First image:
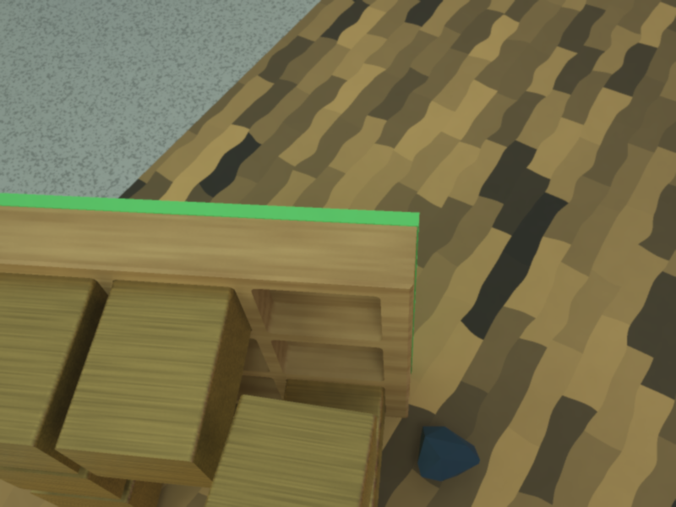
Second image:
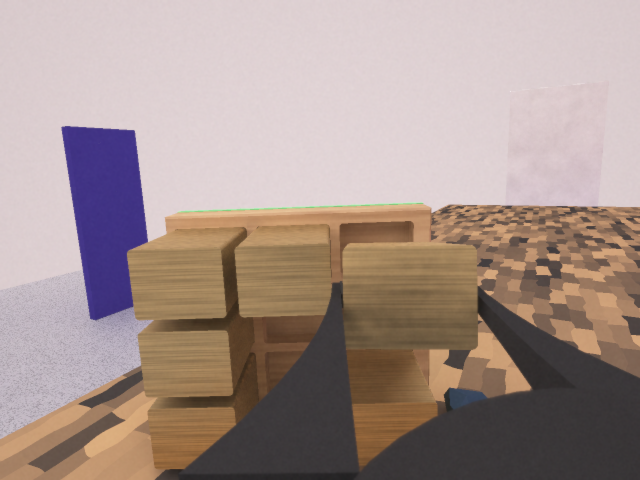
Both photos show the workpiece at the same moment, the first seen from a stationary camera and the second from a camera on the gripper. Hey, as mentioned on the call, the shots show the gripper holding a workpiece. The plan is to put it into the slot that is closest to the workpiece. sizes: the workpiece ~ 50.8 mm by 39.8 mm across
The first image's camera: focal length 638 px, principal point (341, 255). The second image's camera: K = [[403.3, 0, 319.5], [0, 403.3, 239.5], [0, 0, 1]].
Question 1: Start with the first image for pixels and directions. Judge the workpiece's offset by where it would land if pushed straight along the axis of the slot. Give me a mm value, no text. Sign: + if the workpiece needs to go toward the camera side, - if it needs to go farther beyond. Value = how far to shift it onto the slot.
5
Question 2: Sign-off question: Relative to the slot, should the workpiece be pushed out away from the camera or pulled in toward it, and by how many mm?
In toward the camera, 5 mm
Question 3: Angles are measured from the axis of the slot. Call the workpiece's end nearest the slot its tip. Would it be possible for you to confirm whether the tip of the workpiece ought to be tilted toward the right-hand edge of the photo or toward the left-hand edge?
It ought to be tilted toward the left-hand edge.
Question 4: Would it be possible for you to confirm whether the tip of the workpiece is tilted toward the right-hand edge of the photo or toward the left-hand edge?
It is tilted toward the right-hand edge.
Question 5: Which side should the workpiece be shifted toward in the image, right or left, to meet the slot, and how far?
Left, 3 mm
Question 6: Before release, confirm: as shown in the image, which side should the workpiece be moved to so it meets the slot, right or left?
Left
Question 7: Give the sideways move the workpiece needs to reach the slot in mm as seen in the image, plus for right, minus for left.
-3 mm
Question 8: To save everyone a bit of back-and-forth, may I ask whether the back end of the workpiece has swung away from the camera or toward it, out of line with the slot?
Toward
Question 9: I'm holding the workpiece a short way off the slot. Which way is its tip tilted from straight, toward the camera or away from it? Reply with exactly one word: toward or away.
away
